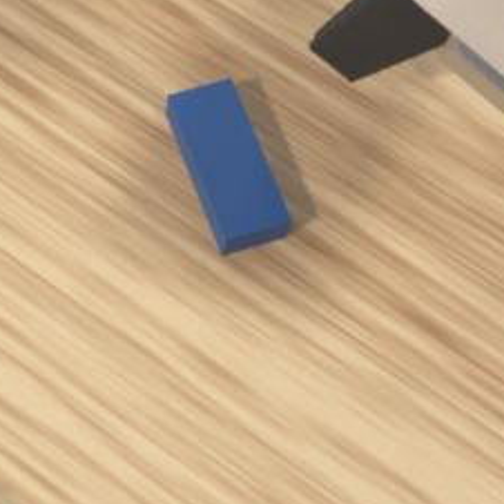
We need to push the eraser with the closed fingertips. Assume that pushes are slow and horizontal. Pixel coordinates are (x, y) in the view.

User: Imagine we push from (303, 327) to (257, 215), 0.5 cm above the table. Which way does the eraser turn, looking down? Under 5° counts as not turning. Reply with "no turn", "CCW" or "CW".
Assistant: no turn
